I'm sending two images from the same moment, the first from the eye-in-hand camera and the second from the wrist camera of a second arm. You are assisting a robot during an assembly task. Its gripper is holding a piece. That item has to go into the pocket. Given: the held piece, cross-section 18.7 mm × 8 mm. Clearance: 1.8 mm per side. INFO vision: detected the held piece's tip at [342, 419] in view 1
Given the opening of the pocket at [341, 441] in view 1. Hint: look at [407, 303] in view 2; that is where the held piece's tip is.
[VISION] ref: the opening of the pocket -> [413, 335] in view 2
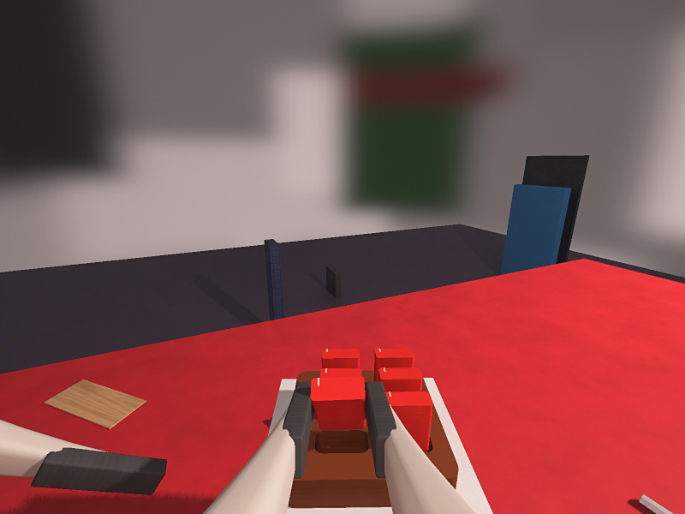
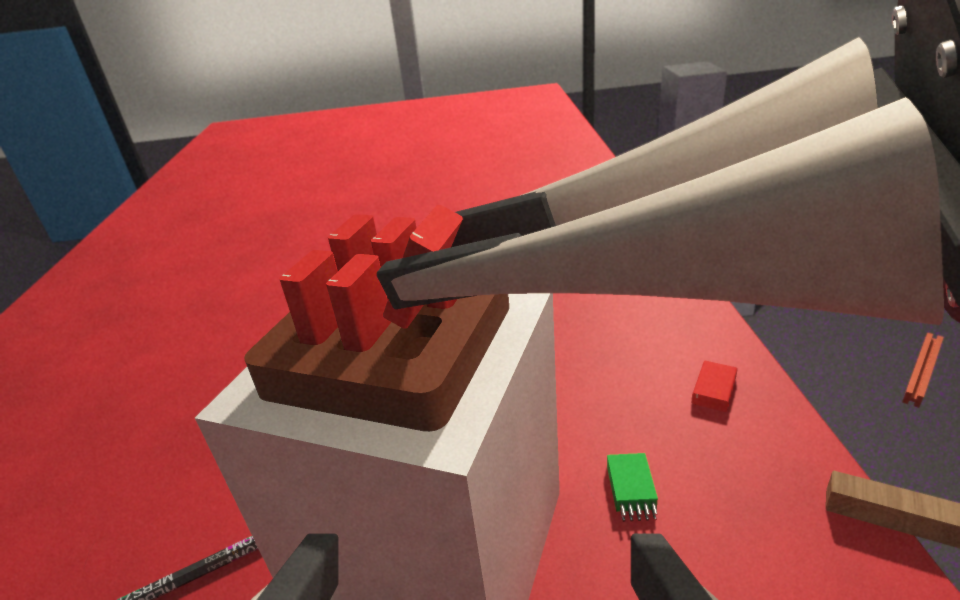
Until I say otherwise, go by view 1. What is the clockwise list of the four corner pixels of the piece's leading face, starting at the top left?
[320, 410], [364, 408], [365, 429], [319, 430]
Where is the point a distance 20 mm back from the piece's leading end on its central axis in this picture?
[339, 400]
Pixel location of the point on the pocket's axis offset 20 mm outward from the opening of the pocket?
[341, 402]
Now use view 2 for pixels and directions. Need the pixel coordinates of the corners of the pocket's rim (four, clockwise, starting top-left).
[412, 313], [445, 317], [415, 360], [380, 355]
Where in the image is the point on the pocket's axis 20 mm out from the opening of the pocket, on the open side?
[402, 279]
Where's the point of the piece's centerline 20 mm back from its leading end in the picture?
[426, 255]
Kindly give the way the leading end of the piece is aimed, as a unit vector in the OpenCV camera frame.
[-0.34, 0.65, 0.68]
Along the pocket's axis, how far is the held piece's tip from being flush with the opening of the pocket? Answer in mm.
11.4 mm
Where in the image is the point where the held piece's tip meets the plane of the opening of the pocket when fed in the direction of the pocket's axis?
[413, 335]
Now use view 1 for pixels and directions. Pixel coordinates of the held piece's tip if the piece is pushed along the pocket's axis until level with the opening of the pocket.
[342, 441]
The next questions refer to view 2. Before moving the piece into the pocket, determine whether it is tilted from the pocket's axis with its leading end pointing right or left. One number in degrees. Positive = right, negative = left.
-22
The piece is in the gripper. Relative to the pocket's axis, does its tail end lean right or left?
Right
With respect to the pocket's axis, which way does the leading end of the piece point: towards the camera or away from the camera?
Away
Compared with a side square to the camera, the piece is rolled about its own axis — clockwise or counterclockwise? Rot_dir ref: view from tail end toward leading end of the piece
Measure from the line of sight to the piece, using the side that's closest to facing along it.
Clockwise
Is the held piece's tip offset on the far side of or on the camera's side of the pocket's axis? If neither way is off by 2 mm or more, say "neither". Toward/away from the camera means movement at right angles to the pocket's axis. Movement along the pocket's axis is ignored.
neither
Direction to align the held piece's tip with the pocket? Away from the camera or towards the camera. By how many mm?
0.3 mm towards
